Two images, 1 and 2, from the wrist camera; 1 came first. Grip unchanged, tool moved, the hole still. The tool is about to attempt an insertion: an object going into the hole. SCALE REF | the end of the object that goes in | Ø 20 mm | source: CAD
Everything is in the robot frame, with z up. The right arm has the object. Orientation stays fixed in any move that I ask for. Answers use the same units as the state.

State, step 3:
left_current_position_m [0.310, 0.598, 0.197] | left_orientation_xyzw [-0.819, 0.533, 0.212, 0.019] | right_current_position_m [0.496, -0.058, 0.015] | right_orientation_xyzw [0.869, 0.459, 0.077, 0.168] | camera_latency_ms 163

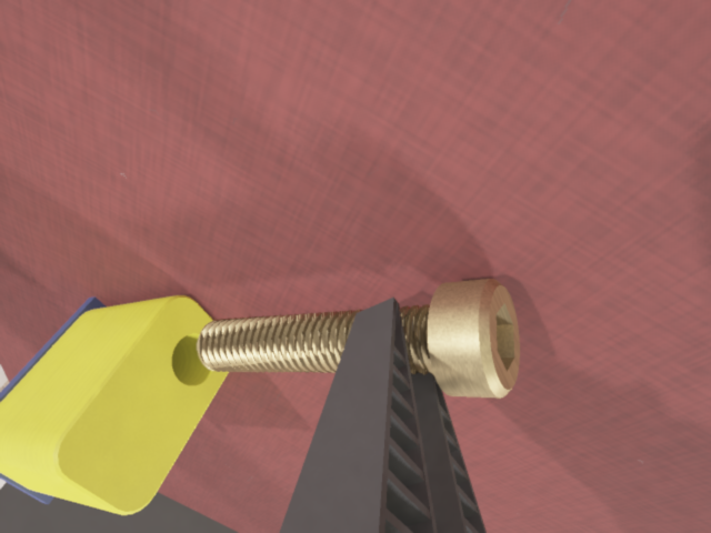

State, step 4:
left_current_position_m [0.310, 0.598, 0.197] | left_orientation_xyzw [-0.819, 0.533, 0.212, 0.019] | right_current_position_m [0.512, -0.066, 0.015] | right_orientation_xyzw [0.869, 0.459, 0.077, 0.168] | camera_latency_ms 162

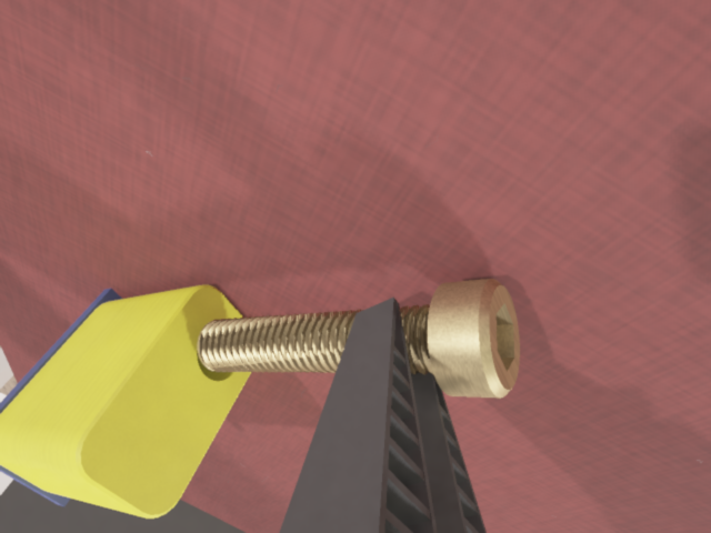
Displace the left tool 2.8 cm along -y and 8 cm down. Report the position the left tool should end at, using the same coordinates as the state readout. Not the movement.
[0.310, 0.570, 0.117]
